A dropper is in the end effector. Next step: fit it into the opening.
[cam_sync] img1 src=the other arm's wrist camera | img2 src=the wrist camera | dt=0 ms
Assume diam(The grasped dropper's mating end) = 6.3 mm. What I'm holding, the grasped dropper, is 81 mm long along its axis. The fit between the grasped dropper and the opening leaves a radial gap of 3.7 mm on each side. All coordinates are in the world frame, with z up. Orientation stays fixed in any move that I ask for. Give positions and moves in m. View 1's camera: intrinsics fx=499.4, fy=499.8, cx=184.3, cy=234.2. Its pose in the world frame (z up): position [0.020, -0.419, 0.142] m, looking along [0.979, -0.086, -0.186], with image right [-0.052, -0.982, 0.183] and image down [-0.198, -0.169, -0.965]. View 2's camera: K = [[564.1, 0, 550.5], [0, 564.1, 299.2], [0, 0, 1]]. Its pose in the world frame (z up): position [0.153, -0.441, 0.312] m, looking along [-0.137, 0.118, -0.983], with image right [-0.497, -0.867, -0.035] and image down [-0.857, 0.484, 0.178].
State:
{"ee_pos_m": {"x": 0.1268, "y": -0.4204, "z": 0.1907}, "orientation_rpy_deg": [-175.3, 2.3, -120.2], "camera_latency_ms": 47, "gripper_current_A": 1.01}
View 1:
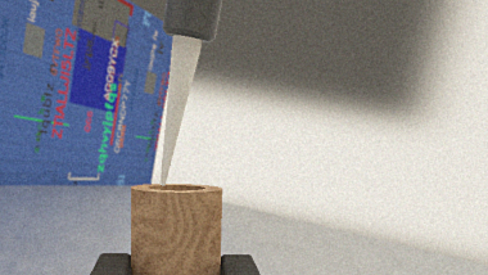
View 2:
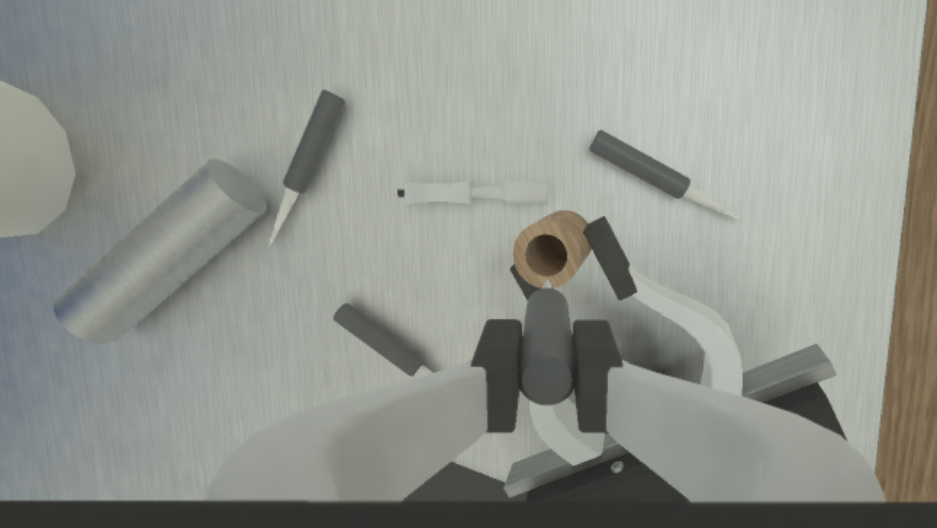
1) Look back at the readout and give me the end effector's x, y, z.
{"x": 0.1268, "y": -0.4204, "z": 0.1907}
